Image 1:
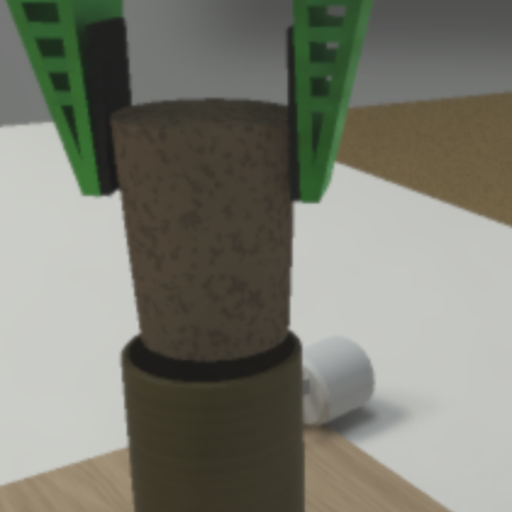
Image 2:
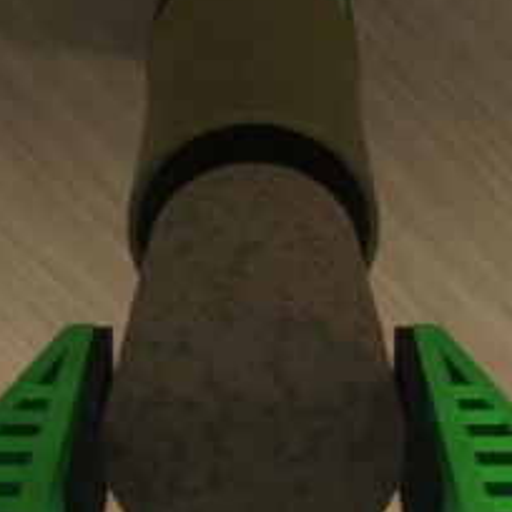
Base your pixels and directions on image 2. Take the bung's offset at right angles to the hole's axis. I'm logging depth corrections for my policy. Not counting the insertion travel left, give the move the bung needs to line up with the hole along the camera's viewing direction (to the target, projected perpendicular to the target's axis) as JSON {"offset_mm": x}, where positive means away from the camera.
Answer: {"offset_mm": -3.1}
